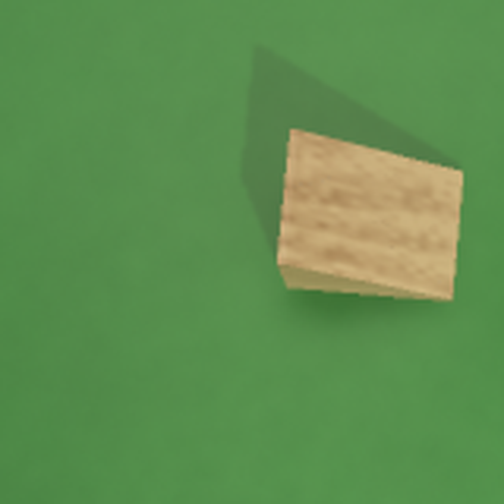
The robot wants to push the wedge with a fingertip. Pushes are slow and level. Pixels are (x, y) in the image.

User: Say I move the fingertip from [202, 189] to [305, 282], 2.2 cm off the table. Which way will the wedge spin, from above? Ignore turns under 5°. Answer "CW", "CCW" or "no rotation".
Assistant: CCW
